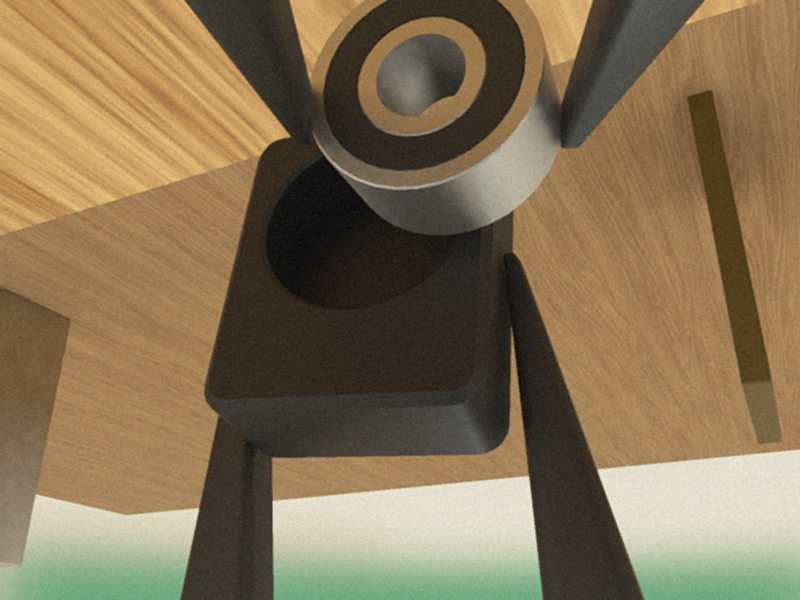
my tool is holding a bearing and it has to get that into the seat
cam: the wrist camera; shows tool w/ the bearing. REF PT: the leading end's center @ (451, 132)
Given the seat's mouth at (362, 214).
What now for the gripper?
Tilt the bearing's back end 7° to the right and 12° further from the camera, pivoting on its leading end. Shift the bearing 20.6 mm to the left and 2.4 mm nearer to the camera. Then push it straight in.

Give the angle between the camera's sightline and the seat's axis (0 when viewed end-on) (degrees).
43°

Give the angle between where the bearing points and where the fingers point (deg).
17°

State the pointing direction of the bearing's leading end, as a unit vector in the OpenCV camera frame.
[0.33, 0.30, 0.90]

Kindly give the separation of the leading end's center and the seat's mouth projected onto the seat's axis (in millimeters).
7.8 mm

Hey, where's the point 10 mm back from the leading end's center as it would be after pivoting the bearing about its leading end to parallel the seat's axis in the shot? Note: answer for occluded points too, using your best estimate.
(438, 91)

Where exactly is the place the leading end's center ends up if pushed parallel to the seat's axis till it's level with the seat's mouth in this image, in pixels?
(461, 161)
